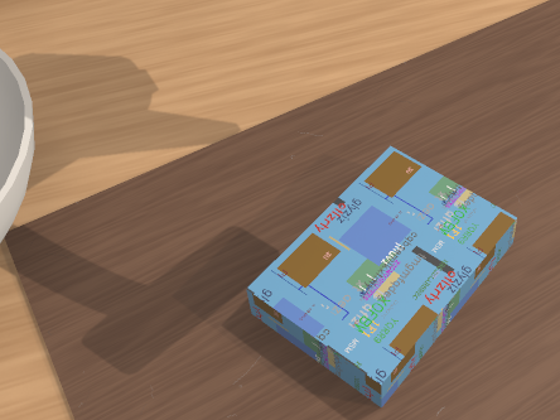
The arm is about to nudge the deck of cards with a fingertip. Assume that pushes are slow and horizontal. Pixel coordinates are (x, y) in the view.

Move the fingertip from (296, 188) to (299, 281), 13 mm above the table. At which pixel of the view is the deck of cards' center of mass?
(386, 265)

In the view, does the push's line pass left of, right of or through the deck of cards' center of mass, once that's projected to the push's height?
Left of it

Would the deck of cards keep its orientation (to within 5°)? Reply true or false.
false
